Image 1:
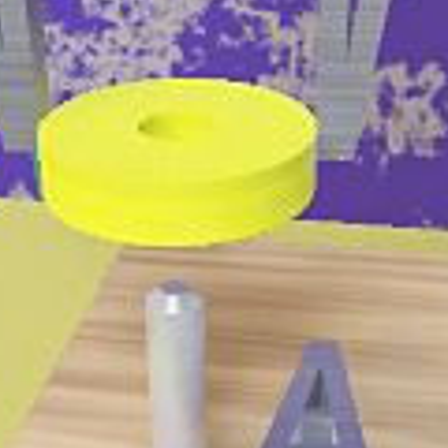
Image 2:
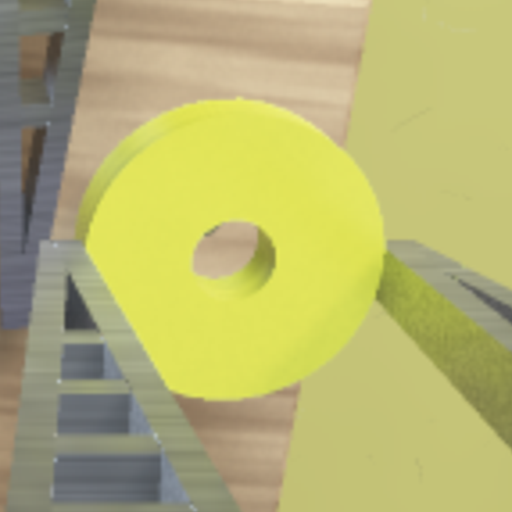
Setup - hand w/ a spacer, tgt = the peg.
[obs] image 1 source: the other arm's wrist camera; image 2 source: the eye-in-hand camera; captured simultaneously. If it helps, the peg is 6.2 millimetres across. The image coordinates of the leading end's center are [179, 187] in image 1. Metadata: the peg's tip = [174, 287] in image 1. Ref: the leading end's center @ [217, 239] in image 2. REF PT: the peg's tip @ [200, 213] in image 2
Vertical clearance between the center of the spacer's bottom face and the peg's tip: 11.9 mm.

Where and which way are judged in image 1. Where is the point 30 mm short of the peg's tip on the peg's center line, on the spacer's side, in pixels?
[165, 3]

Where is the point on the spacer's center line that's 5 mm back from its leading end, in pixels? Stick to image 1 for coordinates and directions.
[178, 140]

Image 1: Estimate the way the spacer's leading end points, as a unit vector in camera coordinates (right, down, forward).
[0.01, 0.84, 0.54]

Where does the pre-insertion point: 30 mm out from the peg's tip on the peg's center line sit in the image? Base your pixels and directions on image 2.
[276, 316]

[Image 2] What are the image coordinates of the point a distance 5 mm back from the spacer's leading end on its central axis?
[229, 255]

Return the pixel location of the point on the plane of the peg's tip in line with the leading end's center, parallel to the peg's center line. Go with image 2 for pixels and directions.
[190, 204]

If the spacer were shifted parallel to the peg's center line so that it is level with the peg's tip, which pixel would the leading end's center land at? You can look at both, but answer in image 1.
[182, 292]

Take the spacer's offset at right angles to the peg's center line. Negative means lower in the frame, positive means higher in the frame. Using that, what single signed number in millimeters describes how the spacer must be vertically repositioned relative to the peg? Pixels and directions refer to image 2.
-1.0 mm

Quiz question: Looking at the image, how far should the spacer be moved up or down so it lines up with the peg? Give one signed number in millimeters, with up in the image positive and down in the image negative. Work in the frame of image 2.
-1.0 mm

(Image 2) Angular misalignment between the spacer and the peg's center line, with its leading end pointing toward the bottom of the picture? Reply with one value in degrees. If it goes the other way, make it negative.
1

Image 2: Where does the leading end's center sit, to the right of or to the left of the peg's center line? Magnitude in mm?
left, 1.0 mm

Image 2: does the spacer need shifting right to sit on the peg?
yes

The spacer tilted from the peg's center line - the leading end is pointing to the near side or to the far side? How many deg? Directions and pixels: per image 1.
0°
